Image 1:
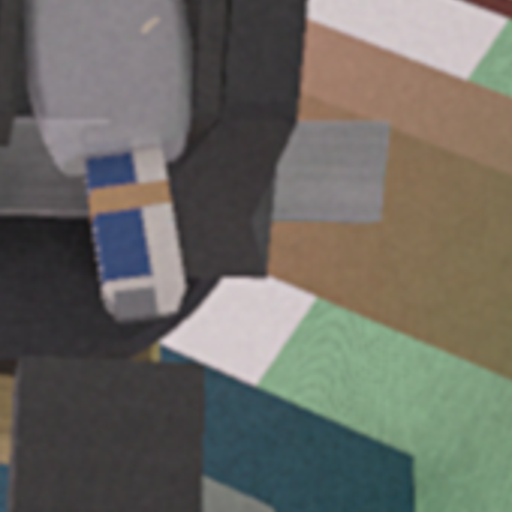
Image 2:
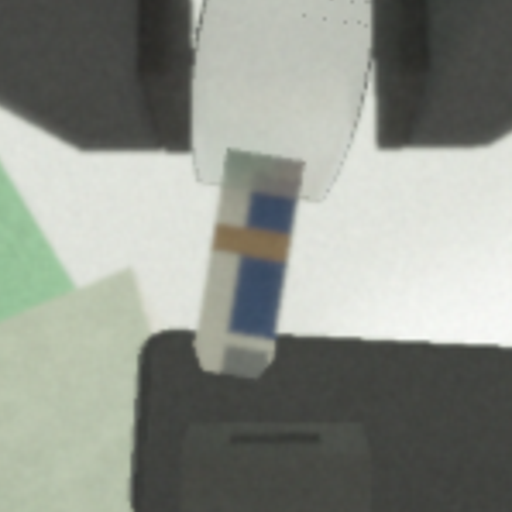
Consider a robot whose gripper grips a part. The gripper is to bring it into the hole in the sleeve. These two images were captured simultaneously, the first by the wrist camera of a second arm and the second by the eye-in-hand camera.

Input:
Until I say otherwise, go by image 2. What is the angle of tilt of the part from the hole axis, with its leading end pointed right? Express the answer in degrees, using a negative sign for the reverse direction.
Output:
-10
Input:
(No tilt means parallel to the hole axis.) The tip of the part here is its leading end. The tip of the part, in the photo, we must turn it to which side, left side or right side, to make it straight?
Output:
right
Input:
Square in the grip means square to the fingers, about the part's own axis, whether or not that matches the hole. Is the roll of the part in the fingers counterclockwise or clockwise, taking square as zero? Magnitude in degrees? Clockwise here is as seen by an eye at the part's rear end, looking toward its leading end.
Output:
0°
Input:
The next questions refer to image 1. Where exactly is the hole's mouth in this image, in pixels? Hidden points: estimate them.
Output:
(102, 375)
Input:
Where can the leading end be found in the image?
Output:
(148, 317)
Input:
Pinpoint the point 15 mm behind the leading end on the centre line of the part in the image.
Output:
(121, 155)
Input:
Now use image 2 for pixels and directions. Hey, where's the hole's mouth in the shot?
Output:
(275, 438)
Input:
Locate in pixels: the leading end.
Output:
(230, 372)
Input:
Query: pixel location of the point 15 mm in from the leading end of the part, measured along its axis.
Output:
(260, 188)
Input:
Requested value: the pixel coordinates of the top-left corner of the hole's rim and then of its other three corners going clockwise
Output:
(231, 434), (319, 433), (321, 442), (229, 443)
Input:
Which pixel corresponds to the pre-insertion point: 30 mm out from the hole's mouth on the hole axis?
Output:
(271, 65)
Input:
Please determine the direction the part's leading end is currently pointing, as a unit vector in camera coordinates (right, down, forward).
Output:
[-0.16, 0.99, -0.01]
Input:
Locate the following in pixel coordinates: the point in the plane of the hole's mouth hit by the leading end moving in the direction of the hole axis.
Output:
(230, 438)
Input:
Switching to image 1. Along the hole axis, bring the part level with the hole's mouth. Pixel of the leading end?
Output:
(146, 376)
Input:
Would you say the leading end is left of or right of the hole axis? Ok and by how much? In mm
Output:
3.5 mm right
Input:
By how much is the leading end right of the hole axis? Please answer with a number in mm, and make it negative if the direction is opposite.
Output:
3.5
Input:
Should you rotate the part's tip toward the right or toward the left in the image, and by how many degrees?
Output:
Toward the left, 10°
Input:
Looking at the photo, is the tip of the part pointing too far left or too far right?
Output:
It's pointing too far right.
